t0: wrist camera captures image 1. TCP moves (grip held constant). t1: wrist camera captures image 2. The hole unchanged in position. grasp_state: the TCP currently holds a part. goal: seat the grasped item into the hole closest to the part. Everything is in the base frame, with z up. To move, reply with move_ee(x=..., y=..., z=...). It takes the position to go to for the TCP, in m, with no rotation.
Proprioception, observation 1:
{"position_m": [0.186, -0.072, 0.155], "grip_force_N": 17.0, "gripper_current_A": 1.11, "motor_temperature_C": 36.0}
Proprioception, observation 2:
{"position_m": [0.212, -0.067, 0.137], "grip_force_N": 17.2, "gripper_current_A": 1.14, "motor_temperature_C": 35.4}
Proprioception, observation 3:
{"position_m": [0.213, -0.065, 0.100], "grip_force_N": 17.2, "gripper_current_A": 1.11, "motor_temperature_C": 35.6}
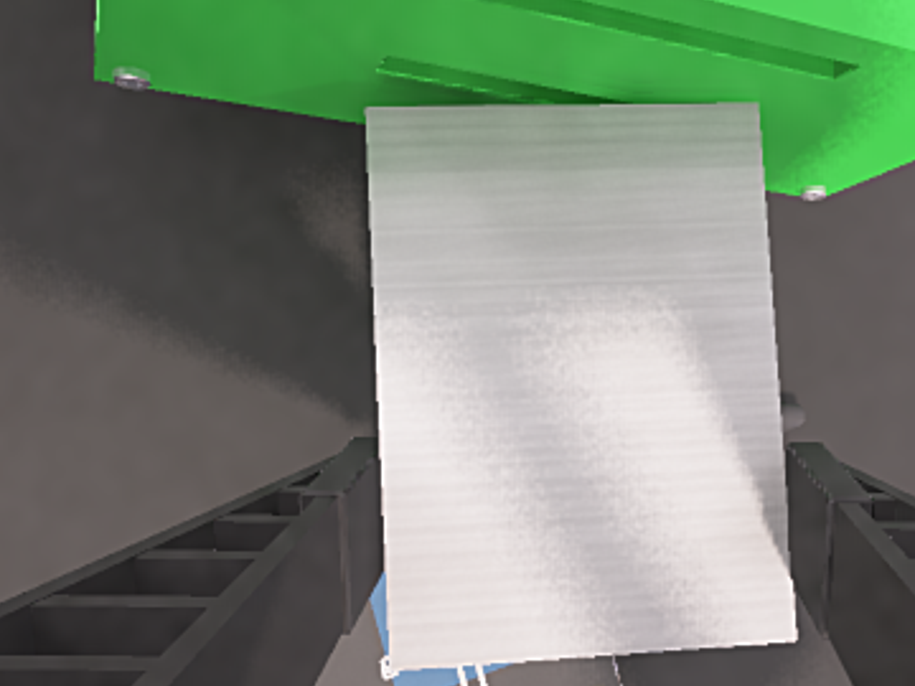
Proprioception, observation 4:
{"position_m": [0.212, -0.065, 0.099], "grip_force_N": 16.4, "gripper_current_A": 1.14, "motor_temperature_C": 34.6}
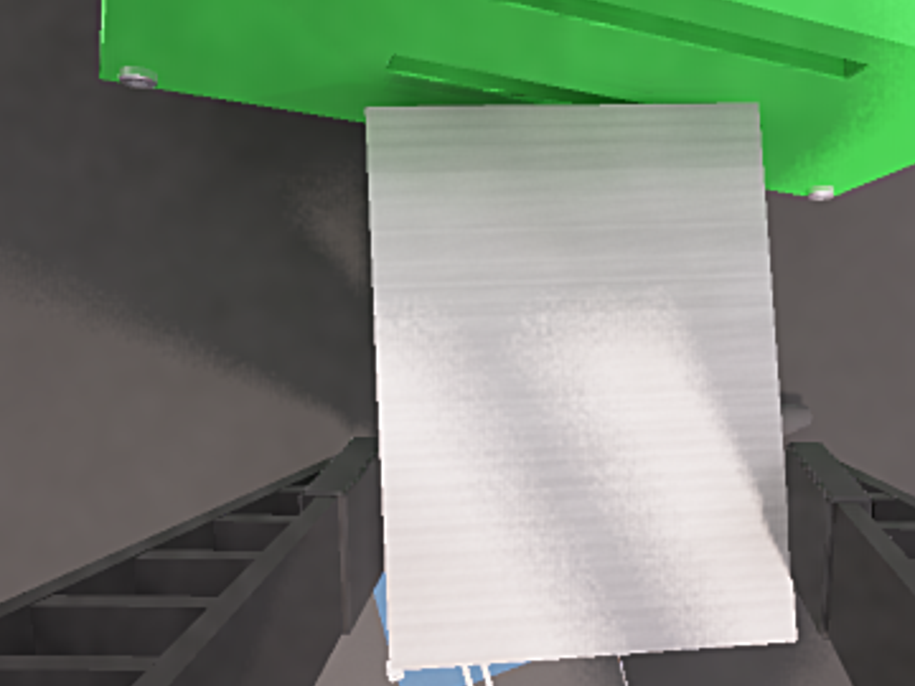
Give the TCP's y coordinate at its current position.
-0.065 m

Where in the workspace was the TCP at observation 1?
[0.186, -0.072, 0.155]

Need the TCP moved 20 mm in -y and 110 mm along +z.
move_ee(x=0.212, y=-0.085, z=0.209)
